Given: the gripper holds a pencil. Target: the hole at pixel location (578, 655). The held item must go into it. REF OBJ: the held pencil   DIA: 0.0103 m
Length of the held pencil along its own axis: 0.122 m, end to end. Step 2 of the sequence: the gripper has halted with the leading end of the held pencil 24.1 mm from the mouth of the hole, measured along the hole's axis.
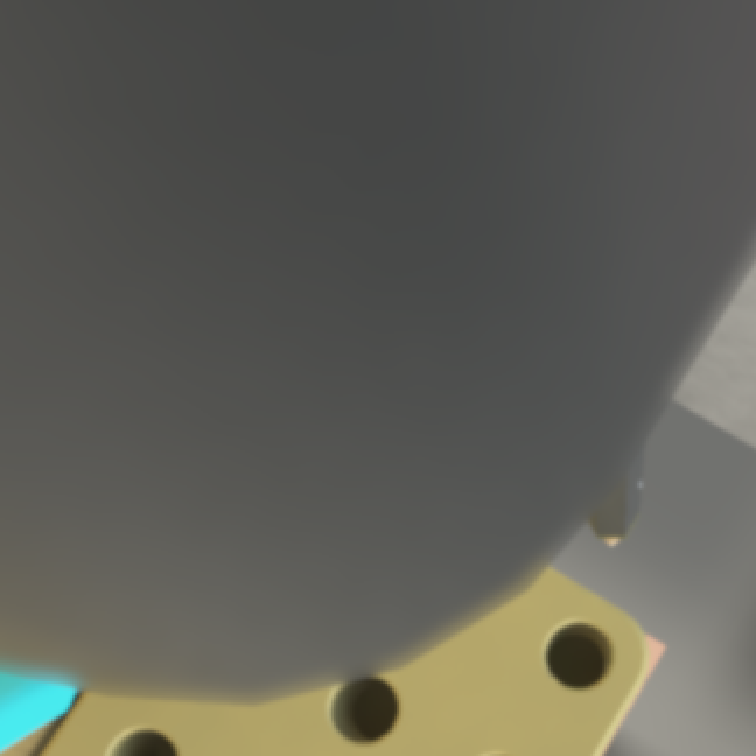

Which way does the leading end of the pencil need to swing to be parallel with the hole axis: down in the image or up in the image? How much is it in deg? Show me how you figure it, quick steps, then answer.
Leading end at (611, 542)
30 mm back along its center line: (611, 507)
If it were straight, that would be at (620, 516)
The difference has a component of 9.1 px up in the image
At about 5.4 px/mm, that's 9.1 / 5.4 = 1.7 mm
Its rear end leans asin(1.7 / 30) = 3° that way, so its leading end points down in the image
Answer: up, 3°
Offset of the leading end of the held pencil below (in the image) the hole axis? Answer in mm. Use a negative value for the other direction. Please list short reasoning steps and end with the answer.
Leading end at (611, 542), hole at (578, 655)
Gap along the axis ≈ 24.1 mm
Pushed straight in, it lands at (605, 559)
Its miss has a component of 96.4 px up in the image
Scale that way ≈ 4.47 px/mm
Offset = 96.4 / 4.47 = 21.6 mm
Answer: -21.6
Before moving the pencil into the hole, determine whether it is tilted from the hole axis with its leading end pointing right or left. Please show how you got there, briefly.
Leading end at (611, 542)
30 mm back along its center line: (611, 507)
If it were straight, that would be at (620, 516)
The difference has a component of 9.4 px left
At about 5.48 px/mm, that's 9.4 / 5.48 = 1.7 mm
Its rear end leans asin(1.7 / 30) = 3° that way, so its leading end points right
Answer: right
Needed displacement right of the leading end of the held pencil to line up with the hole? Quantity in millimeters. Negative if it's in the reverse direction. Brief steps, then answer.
Leading end at (611, 542), hole at (578, 655)
Gap along the axis ≈ 24.1 mm
Pushed straight in, it lands at (605, 559)
Its miss has a component of 27.0 px right
Scale that way ≈ 4.47 px/mm
Offset = 27.0 / 4.47 = 6.0 mm
Answer: -6.0
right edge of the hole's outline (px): (612, 655)
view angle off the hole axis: 4°
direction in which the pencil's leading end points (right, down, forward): [0.00, 0.25, 0.97]
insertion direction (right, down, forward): [-0.05, 0.20, 0.98]
